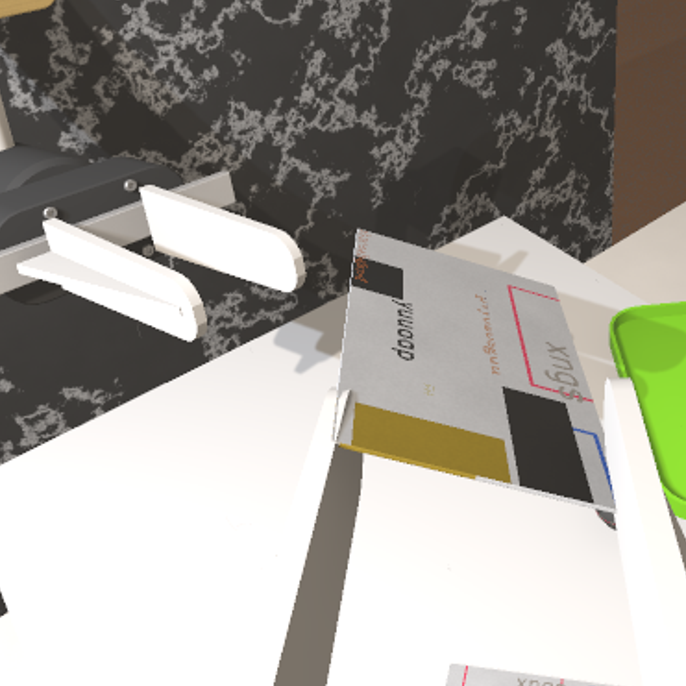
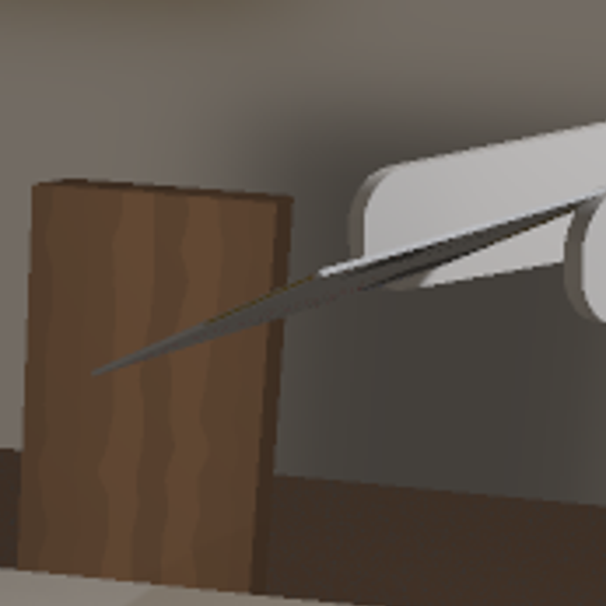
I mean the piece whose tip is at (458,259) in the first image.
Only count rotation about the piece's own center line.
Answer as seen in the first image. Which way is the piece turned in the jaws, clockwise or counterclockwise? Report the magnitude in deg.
Clockwise, 22.6 degrees
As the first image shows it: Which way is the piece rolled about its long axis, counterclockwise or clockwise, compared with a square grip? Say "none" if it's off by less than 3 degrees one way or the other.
Clockwise
